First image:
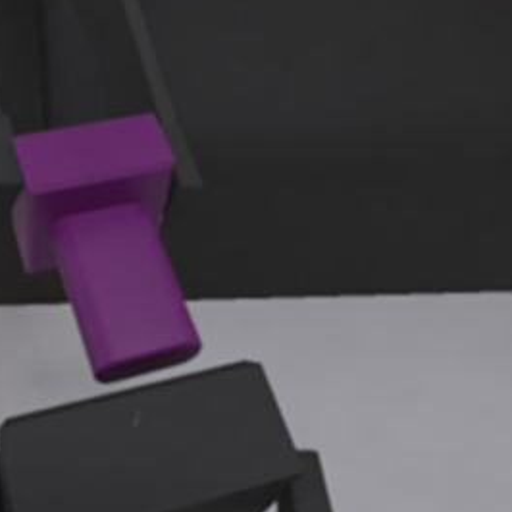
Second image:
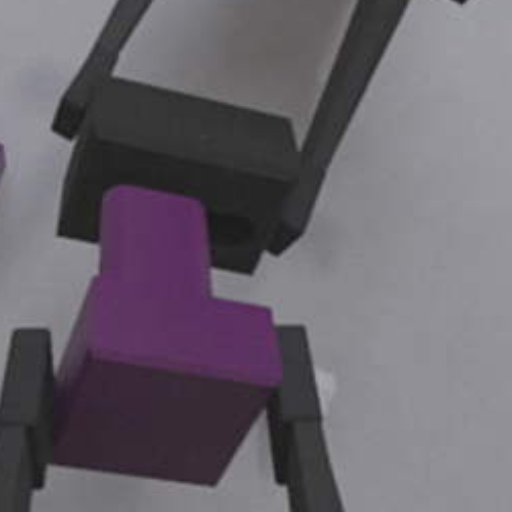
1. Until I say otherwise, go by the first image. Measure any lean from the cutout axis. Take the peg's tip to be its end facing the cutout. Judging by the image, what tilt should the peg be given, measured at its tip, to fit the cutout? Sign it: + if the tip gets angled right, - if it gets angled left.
-2°

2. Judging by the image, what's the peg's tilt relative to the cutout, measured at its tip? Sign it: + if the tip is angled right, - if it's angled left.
2°

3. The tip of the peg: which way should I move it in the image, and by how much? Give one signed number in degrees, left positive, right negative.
2°

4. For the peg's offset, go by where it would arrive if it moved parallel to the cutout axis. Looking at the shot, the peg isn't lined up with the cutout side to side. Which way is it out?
Right

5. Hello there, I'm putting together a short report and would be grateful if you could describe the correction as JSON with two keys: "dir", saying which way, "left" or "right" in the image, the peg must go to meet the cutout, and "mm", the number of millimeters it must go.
{"dir": "left", "mm": 15.3}

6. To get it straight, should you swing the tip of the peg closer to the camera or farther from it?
farther

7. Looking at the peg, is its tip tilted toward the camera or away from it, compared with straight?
toward

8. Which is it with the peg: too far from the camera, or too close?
Too close to the camera, 5.6 mm.
